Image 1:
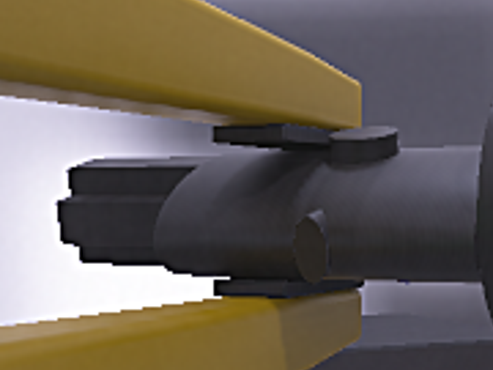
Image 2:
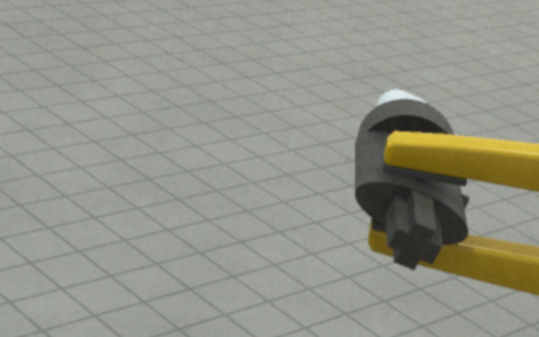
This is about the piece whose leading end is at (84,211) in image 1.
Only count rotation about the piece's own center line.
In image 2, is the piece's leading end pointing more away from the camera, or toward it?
Toward

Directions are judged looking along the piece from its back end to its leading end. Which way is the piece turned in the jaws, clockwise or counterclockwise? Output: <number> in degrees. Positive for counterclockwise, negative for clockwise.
14.2

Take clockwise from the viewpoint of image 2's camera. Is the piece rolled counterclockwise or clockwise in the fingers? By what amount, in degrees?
14.2° clockwise

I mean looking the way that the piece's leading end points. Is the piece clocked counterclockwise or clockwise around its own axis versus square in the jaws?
Counterclockwise
